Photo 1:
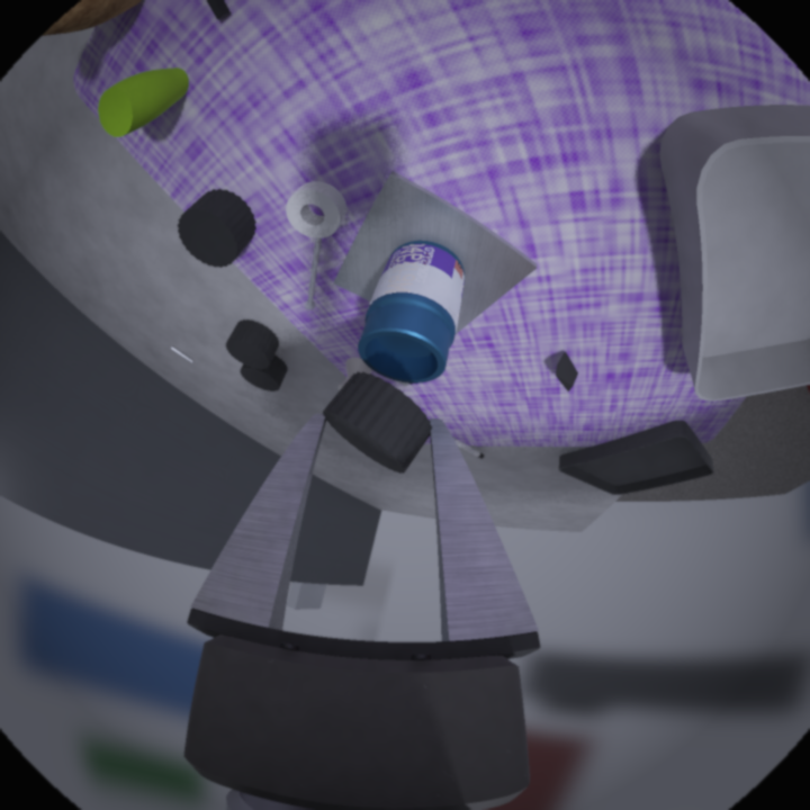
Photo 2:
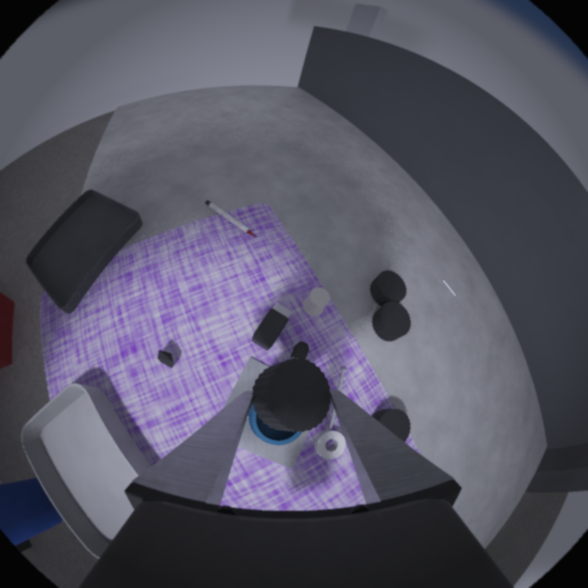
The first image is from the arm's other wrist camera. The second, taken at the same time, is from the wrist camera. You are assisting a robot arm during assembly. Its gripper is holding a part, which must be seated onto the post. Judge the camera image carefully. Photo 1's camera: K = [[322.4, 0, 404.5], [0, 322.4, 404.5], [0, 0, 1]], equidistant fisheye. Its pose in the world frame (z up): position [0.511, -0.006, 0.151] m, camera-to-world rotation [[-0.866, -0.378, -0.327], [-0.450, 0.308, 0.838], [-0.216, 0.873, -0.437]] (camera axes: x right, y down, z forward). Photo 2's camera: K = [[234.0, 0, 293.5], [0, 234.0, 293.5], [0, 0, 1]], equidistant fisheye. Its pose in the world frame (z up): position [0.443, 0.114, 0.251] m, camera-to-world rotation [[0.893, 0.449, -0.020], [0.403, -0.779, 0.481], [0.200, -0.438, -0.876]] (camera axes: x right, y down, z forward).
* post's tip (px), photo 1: [400, 359]
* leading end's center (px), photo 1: [390, 405]
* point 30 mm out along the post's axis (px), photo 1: [385, 417]
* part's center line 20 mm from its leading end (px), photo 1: [366, 437]
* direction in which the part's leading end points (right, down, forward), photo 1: [0.56, -0.76, 0.34]
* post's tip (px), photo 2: [278, 419]
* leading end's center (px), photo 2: [283, 397]
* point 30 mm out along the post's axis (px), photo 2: [285, 422]
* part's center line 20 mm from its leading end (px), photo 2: [299, 394]
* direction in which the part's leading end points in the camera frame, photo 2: [-0.54, 0.42, 0.73]
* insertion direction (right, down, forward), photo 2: [-0.20, 0.44, 0.88]
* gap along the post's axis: 15.9 mm
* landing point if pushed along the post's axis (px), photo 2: [279, 397]
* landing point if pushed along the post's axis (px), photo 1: [398, 378]

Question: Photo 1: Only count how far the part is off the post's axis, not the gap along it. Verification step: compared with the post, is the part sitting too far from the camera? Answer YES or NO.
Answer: YES

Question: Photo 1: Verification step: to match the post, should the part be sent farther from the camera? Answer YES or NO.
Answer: NO

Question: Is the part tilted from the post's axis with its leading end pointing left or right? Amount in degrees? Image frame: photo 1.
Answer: right, 21°

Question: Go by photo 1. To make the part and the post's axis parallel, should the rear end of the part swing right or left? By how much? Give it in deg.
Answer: right, 21°

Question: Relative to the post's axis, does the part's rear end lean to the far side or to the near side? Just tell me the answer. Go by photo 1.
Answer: far side
